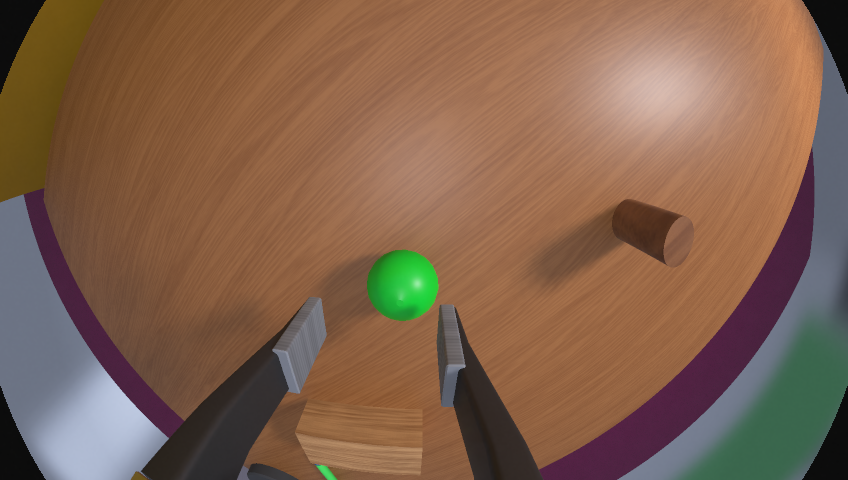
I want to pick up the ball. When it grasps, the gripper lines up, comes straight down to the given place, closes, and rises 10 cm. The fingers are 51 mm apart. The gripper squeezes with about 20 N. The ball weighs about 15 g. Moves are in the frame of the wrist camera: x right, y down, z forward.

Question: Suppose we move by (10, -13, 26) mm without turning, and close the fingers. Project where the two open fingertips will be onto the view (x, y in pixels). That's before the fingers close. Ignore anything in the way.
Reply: (357, 280) and (453, 284)

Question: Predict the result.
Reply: It's held firmly, and lifts cleanly.
